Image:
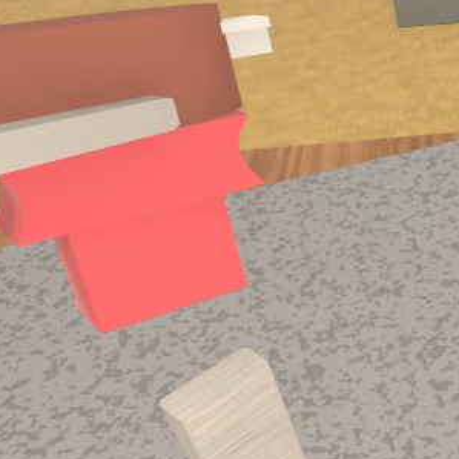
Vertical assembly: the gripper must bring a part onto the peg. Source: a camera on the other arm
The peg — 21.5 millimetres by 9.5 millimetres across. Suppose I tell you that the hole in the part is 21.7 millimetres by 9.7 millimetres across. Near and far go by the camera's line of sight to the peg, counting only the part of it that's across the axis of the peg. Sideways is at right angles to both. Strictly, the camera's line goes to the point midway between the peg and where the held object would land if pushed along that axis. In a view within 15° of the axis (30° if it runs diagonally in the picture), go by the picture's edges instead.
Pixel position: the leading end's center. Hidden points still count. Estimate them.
(165, 298)
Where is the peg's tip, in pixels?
(215, 382)
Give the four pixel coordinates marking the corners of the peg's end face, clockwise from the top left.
(156, 402), (245, 345), (271, 363), (181, 423)
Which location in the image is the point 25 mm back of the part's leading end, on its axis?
(125, 173)
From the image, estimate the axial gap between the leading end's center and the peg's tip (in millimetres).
24.8 mm
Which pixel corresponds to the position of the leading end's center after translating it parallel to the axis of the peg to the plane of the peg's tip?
(207, 387)
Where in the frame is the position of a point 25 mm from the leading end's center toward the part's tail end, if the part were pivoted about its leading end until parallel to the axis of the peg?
(115, 189)
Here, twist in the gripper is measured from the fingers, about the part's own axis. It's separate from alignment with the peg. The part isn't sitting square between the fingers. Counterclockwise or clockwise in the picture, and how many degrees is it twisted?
Clockwise, 8.5°
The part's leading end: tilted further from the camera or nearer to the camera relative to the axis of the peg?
nearer
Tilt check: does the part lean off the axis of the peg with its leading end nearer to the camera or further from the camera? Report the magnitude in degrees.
nearer, 14.3 degrees
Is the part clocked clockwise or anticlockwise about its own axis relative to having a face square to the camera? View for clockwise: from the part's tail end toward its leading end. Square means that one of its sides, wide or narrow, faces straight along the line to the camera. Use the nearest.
anticlockwise
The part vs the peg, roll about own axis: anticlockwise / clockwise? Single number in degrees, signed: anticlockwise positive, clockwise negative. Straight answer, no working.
-8.5
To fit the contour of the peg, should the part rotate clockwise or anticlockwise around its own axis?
anticlockwise
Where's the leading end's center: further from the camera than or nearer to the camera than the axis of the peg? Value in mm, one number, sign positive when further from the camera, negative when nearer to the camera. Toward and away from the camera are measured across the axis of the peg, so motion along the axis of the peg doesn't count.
-0.6
